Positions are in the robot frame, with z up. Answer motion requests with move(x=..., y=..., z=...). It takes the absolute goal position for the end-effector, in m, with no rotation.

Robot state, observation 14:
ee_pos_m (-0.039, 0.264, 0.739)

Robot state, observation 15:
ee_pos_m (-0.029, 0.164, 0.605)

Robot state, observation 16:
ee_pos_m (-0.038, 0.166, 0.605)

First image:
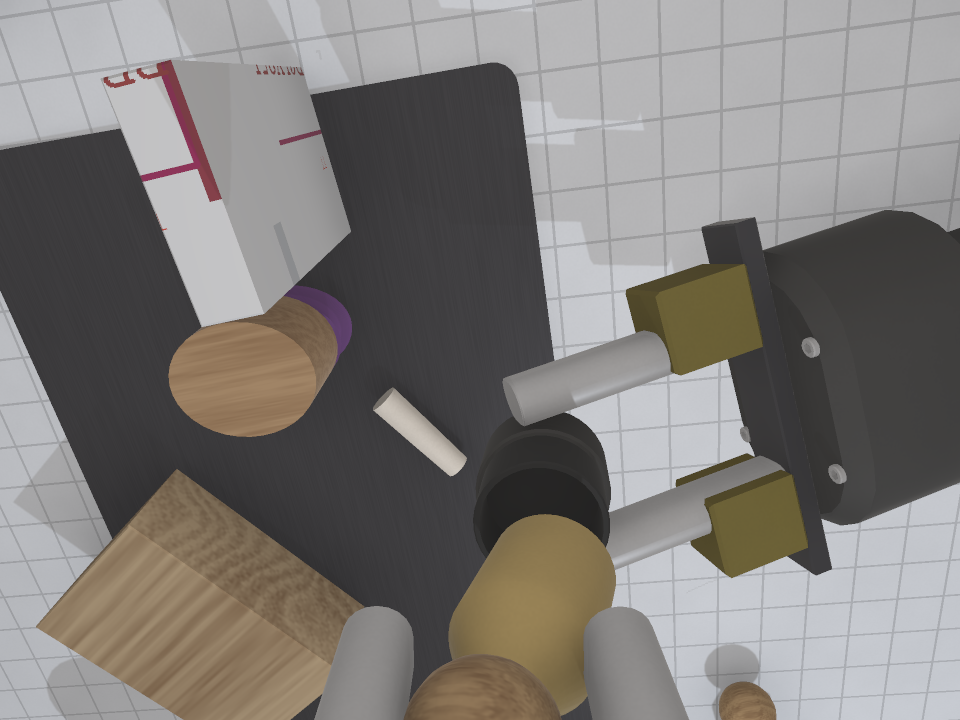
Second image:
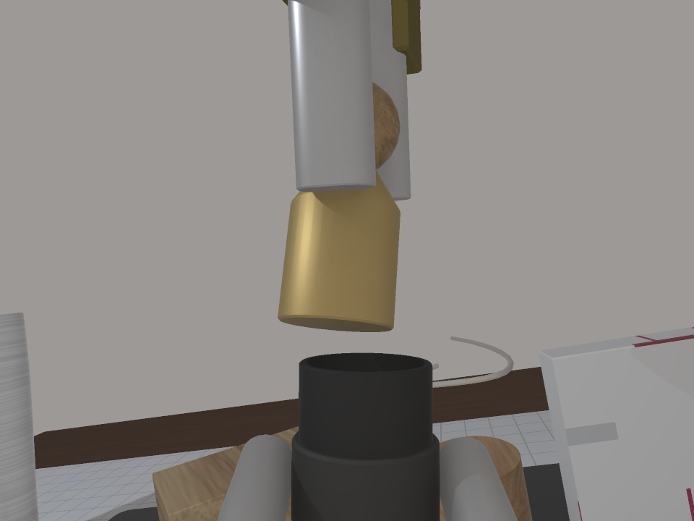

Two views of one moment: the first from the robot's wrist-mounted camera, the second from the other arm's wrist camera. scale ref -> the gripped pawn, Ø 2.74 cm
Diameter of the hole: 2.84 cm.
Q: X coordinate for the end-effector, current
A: -0.038 m

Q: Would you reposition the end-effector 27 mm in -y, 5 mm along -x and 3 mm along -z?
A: move(x=-0.043, y=0.139, z=0.602)

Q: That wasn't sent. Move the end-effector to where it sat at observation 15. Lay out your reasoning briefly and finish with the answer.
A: Now at (-0.038, 0.166, 0.605)
Move by (0.009, -0.002, 0.000)
x: -0.038 + 0.009 = -0.029
y: 0.166 - 0.002 = 0.164
z: 0.605 + 0.000 = 0.605
=> move(x=-0.029, y=0.164, z=0.605)
